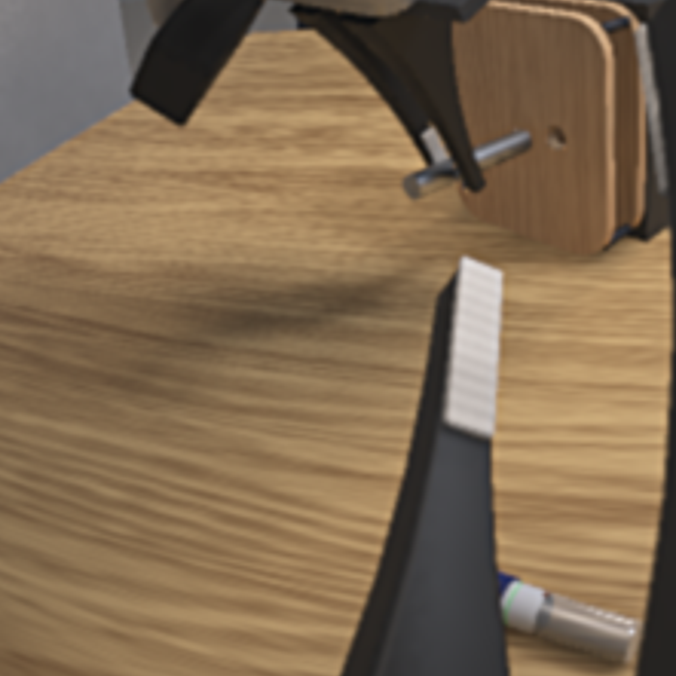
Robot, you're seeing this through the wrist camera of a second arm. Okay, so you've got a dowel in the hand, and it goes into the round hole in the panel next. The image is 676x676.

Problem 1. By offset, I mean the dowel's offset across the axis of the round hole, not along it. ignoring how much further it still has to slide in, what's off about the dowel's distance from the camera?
it's too far
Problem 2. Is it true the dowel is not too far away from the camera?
No
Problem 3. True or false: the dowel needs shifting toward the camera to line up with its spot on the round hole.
True
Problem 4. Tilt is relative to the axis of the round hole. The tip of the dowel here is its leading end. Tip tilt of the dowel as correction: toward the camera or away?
As correction, the tip should be tilted 3° toward the camera.
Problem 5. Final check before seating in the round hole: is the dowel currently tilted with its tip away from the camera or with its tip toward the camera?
It is tilted with its tip 3° away from the camera.
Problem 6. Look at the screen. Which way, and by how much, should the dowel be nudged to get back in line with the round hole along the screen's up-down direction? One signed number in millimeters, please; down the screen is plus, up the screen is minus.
+4.6 mm
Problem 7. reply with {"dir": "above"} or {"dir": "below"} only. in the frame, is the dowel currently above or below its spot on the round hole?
{"dir": "above"}
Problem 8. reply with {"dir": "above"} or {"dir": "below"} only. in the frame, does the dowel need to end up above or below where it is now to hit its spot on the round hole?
{"dir": "below"}
